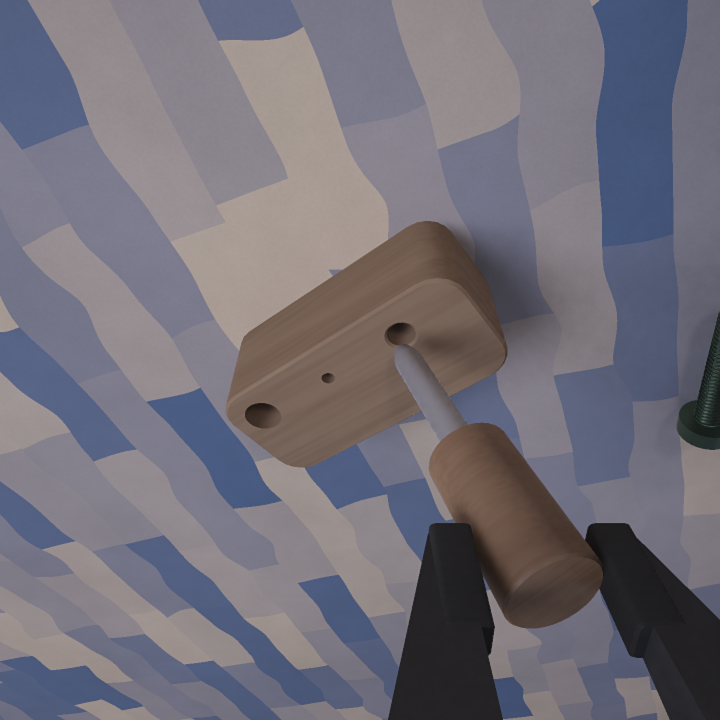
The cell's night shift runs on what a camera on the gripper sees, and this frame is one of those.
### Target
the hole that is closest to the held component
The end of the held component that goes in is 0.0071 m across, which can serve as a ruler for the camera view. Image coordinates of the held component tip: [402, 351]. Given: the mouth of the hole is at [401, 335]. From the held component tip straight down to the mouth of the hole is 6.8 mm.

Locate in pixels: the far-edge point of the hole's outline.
[402, 347]
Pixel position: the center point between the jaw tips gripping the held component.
[526, 537]
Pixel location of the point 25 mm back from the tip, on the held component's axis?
[437, 406]
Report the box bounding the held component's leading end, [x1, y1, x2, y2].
[394, 343, 411, 359]
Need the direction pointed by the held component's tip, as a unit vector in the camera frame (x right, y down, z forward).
[-0.26, -0.51, 0.82]
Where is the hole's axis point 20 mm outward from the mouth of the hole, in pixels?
[405, 385]
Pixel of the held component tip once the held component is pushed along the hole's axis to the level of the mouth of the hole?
[401, 336]
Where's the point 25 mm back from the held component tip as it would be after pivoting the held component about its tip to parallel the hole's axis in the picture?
[408, 420]
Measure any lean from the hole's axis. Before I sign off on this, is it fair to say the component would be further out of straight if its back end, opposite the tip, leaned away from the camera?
No
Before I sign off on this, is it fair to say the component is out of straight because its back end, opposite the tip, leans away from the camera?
No
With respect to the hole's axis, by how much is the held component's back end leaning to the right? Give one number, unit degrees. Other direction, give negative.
16
